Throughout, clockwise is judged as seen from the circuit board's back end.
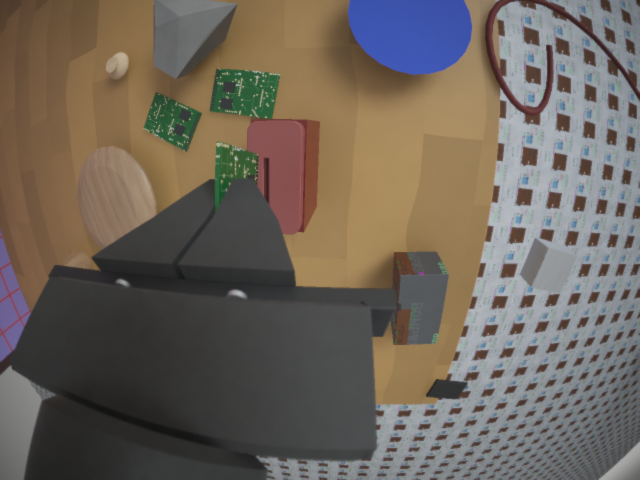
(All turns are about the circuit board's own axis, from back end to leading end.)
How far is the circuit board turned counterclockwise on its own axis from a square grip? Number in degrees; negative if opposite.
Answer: -1.2
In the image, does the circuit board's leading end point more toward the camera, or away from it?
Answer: away
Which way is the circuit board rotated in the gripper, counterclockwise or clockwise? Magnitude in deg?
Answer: clockwise, 1.2°
